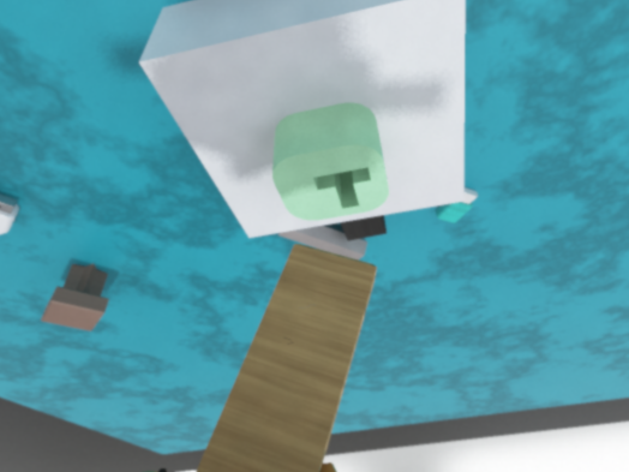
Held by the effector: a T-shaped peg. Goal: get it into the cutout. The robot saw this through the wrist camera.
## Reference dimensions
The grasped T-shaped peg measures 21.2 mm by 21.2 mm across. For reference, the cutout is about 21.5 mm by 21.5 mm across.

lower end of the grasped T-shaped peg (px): (335, 271)
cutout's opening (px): (345, 190)
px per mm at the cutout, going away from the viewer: 1.7
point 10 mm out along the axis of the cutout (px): (347, 210)
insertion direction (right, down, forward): [-0.04, -0.75, 0.66]
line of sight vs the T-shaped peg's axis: 63°
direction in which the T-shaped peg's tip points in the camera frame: [0.30, -0.75, 0.59]
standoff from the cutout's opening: 55.3 mm
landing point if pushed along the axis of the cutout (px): (327, 133)

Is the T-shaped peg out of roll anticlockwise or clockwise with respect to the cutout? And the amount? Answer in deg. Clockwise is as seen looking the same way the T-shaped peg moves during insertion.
clockwise, 13°

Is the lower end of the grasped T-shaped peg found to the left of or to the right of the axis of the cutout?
left

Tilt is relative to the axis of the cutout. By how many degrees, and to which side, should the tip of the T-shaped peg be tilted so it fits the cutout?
20° to the left

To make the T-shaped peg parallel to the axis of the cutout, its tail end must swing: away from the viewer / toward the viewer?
toward

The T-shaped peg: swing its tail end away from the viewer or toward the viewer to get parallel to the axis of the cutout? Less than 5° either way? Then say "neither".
neither

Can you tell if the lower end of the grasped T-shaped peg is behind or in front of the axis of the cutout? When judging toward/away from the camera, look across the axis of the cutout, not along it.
in front

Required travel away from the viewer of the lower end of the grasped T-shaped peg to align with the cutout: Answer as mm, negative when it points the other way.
+30.4
